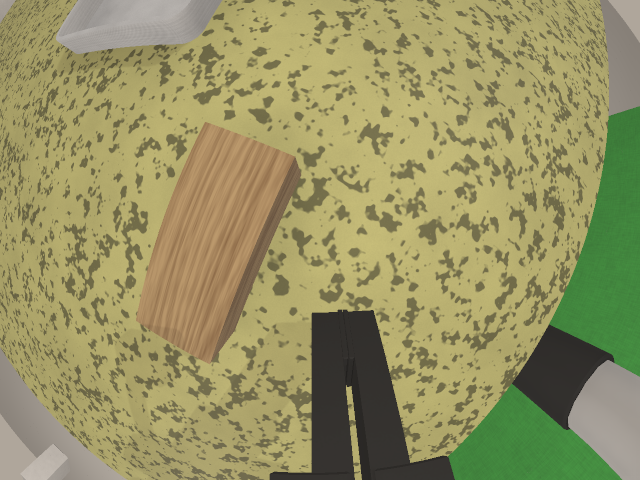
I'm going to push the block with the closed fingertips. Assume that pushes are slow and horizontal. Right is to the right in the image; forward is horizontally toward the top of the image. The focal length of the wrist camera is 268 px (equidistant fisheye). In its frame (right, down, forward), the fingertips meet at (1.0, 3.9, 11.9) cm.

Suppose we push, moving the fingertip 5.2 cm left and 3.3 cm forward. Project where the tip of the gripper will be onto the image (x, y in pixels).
(227, 253)

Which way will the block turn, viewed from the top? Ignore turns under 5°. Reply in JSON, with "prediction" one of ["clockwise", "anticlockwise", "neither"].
{"prediction": "neither"}
